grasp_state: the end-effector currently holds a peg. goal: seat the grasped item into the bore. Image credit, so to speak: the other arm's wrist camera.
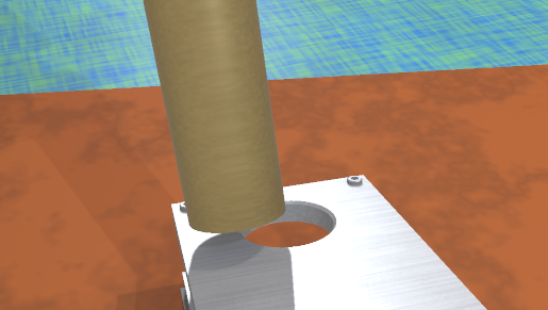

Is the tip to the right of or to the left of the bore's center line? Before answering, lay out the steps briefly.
Tip at [237, 215], bore at [286, 222]
Gap along the axis ≈ 9.4 mm
Pushed straight in, it lands at [240, 241]
Its miss has a component of 47.6 px left
Scale that way ≈ 3.03 px/mm
Offset = 47.6 / 3.03 = 15.7 mm
=> left
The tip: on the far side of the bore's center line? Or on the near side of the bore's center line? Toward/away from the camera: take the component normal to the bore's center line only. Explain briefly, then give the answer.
Tip at [237, 215], bore at [286, 222]
Gap along the axis ≈ 9.4 mm
Pushed straight in, it lands at [240, 241]
Its miss has a component of 15.0 px to the near side
Scale that way ≈ 1.44 px/mm
Offset = 15.0 / 1.44 = 10.4 mm
=> near side
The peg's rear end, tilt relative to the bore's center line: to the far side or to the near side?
far side
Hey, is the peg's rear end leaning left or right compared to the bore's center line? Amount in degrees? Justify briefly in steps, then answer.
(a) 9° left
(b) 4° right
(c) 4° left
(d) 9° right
Tip at [237, 215]
50 mm back along its center line: [208, 49]
If it were straight, that would be at [220, 52]
The difference has a component of 13.0 px left
At about 3.59 px/mm, that's 13.0 / 3.59 = 3.6 mm
Its rear end leans asin(3.6 / 50) = 4° that way, so its tip points right
=> c
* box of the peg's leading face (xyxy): [189, 199, 285, 233]
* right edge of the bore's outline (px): [333, 218]
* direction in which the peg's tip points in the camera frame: [0.12, 0.91, 0.39]
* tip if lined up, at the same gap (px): [285, 197]
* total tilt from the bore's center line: 9°
